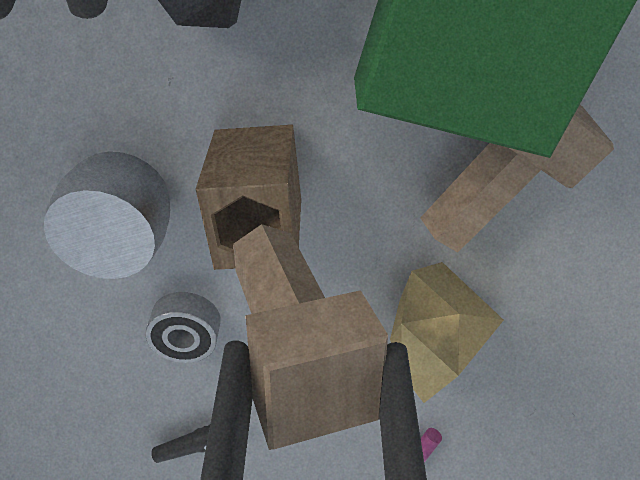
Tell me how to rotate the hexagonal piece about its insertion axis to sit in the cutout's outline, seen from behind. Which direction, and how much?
Counterclockwise, 5 degrees

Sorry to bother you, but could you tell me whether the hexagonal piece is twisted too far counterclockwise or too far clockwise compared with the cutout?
Clockwise

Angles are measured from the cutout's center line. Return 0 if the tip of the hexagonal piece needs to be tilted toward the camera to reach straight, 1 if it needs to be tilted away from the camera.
0

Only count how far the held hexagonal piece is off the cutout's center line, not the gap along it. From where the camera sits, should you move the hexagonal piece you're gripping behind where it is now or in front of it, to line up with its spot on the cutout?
In front

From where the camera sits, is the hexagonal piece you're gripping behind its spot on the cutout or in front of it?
Behind

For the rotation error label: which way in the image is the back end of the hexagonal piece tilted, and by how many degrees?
Right, 19°

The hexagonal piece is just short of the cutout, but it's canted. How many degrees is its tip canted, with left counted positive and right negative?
+19°

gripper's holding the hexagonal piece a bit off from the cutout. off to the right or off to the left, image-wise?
to the right

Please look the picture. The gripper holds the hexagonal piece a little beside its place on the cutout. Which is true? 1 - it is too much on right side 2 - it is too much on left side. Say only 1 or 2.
1
